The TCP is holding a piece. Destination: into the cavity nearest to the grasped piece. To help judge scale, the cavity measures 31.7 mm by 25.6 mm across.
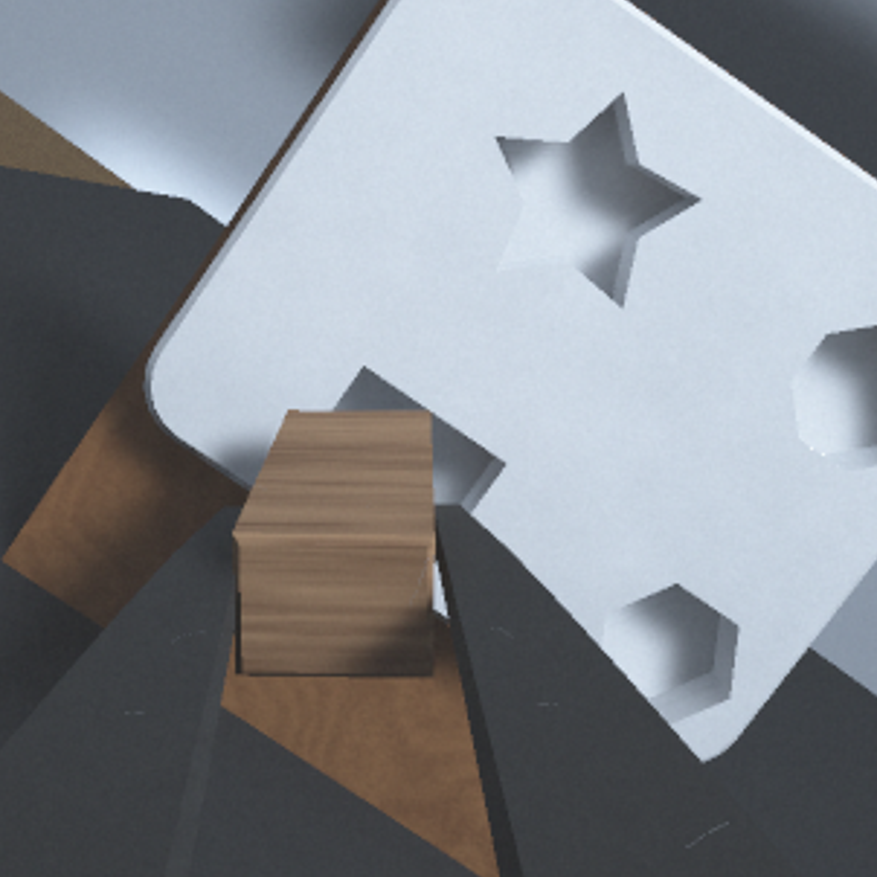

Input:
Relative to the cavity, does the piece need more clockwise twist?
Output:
Yes.
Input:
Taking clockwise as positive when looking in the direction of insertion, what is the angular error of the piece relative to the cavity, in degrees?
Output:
-34.8°
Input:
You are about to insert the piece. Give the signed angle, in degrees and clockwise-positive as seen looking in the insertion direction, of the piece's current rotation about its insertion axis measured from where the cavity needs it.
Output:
-34.8°
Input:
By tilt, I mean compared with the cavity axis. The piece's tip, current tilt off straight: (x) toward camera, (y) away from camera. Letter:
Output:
x
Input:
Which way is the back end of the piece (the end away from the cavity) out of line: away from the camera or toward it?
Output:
Away from the camera
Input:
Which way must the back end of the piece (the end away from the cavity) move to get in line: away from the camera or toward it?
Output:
Toward it
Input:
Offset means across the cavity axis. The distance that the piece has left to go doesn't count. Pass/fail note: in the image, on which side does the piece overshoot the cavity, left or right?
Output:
Left
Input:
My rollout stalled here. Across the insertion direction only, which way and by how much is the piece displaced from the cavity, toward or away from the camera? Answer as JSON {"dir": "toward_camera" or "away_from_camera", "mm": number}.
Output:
{"dir": "toward_camera", "mm": 4.5}
